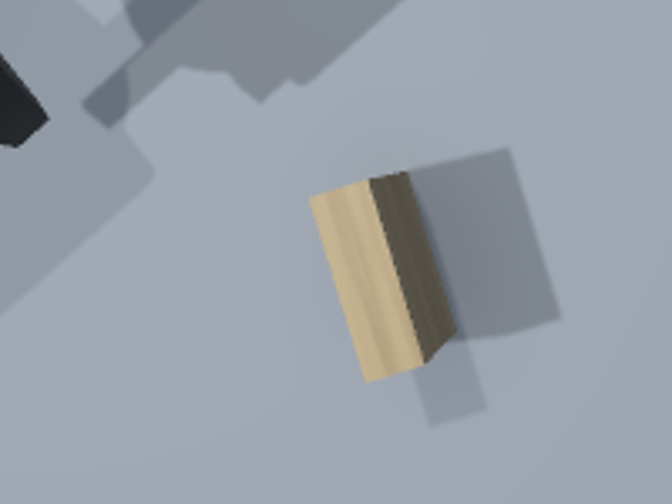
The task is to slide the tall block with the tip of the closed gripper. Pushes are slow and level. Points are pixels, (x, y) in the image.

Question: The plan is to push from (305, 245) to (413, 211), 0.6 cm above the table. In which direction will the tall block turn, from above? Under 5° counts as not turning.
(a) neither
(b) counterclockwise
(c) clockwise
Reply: c
